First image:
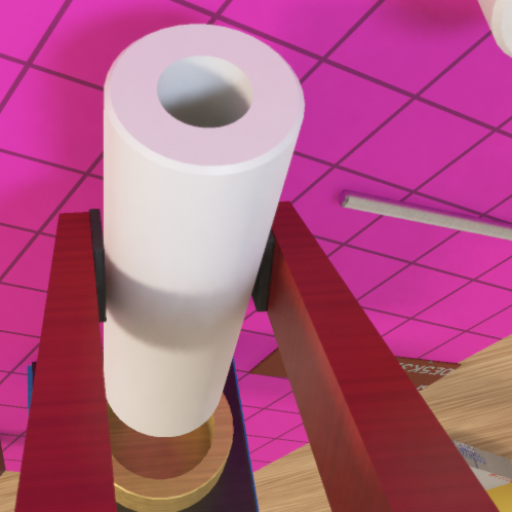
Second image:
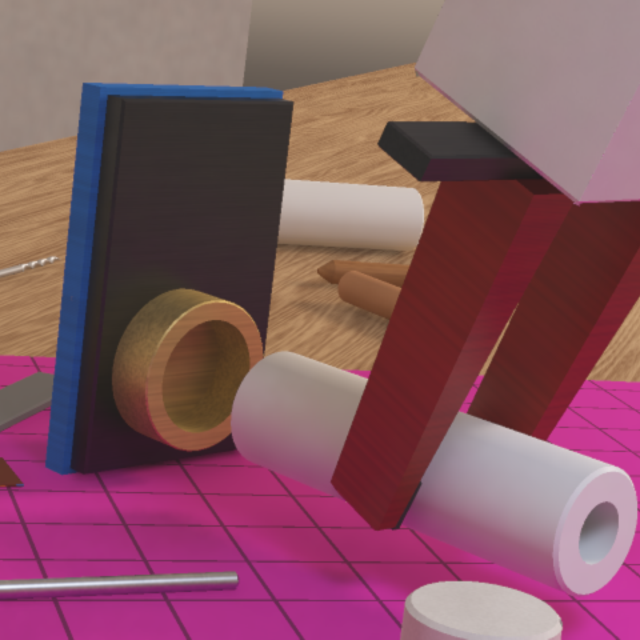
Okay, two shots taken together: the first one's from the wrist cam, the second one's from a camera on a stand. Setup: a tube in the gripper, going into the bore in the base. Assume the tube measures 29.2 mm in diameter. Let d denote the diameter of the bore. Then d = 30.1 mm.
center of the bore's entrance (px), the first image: (158, 423)
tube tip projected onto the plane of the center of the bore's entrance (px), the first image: (157, 418)
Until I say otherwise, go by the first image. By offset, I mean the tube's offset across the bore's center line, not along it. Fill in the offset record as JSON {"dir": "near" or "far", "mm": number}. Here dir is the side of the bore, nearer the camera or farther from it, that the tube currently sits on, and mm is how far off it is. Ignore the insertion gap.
{"dir": "far", "mm": 1}
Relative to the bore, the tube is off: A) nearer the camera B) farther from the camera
B
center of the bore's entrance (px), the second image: (206, 376)
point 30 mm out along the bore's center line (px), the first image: (165, 377)
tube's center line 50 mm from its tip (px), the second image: (421, 464)
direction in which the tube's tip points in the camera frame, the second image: [-0.72, -0.20, 0.67]
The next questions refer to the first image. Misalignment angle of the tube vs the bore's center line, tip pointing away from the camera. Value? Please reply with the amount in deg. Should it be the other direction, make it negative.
0
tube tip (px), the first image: (163, 379)
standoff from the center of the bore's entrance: 26 mm
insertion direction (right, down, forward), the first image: [-0.05, 0.55, 0.83]
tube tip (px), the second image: (274, 408)
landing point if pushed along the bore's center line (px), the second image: (206, 381)
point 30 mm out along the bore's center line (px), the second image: (286, 406)
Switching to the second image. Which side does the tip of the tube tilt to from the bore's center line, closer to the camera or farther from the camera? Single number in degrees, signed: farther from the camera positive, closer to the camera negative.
0
